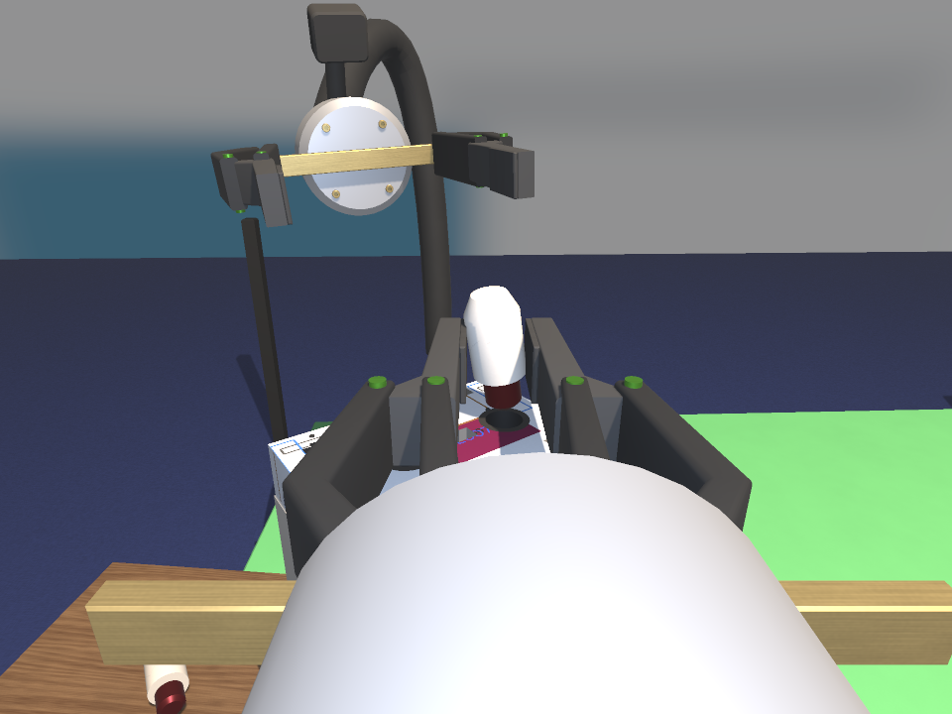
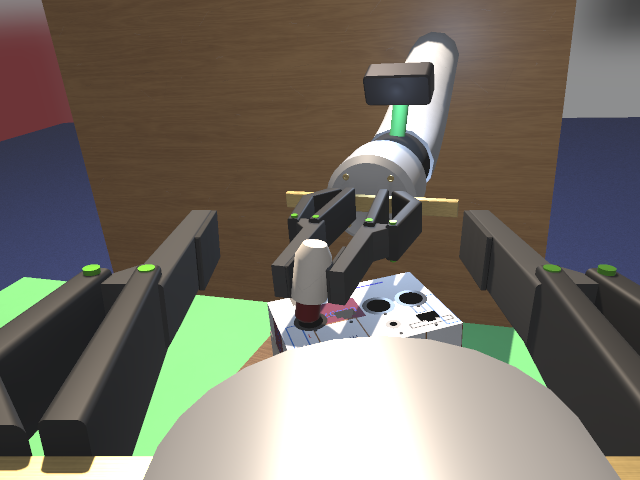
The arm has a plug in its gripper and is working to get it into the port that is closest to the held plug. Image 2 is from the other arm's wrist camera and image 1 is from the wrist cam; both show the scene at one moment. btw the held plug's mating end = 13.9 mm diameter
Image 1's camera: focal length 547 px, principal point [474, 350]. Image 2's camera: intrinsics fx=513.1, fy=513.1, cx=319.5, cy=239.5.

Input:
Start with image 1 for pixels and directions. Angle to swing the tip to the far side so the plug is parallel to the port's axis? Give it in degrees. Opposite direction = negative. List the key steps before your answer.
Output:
If it were straight, the plug would be seen about 64° from end-on
It's seen about 57° from end-on
Its tail end leans 64 - 57 = 7° to the near side, so its tip points to the far side
So: -7
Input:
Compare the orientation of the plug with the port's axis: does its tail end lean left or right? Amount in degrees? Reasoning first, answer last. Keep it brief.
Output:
Tip at [504, 402]
30 mm back along its center line: [494, 333]
If it were straight, that would be at [505, 328]
The difference has a component of 11.1 px left
At about 2.76 px/mm, that's 11.1 / 2.76 = 4.0 mm
Its tail end leans asin(4.0 / 30) = 8° that way, so its tip points right
So: left, 8°
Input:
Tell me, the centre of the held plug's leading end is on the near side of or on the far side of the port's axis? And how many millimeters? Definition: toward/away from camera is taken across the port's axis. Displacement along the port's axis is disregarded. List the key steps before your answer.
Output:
Image 1: tip at [504, 402], port at [504, 419]
Image 2: tip at [306, 318], port at [310, 321]
Let g be the gap along the axis, d the offset away from image 1's camera, and s the offset to the right in image 1
s ≈ -0.1 mm
In image 1 it looks 6.3 mm out along the axis: 0.88 g + 0.47 d = 6.3
In image 2 it looks 1.6 mm out along the axis: 0.84 g - 0.49 d + 0.25 s = 1.6
Solving: g = 4.7 mm, d = 4.7 mm
So: far side, 4.7 mm
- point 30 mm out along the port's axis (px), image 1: [505, 345]
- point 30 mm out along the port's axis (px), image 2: [306, 275]
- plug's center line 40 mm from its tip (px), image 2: [313, 253]
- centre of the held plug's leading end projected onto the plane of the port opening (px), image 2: [307, 325]
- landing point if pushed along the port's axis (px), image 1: [504, 413]
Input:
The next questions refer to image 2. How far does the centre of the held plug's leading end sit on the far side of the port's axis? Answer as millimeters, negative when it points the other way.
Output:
-4.2
